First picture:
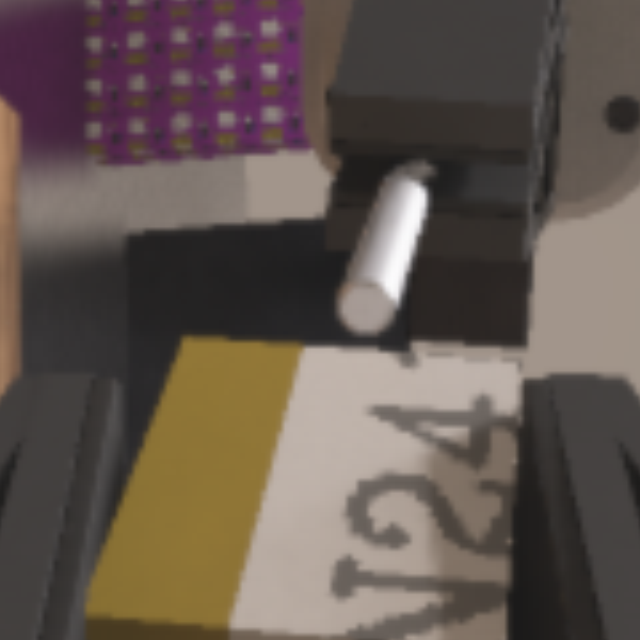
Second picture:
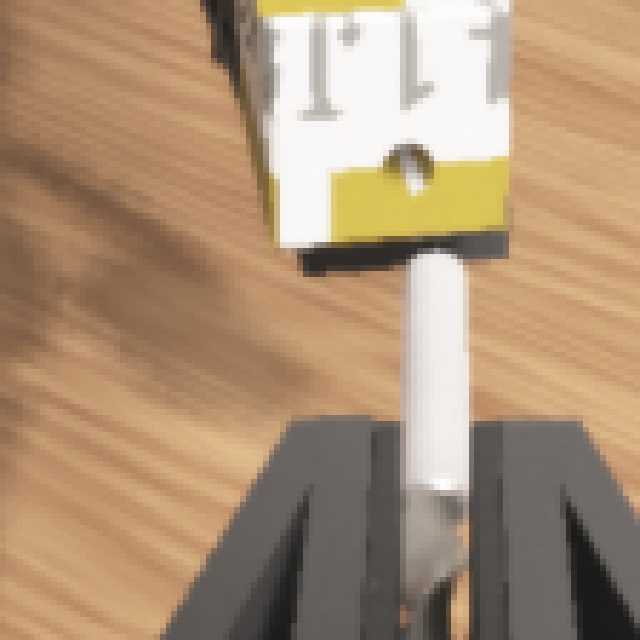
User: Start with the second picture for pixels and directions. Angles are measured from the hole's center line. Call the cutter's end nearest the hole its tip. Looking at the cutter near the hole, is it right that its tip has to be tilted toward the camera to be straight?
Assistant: Yes
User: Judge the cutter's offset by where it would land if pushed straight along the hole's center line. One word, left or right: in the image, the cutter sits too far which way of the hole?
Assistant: left
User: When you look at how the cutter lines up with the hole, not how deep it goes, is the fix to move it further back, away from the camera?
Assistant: Yes
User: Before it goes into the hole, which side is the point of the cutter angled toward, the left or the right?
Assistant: It's angled toward the right.
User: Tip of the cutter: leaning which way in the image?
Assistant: Right
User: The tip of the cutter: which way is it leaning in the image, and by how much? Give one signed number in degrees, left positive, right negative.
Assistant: -10°
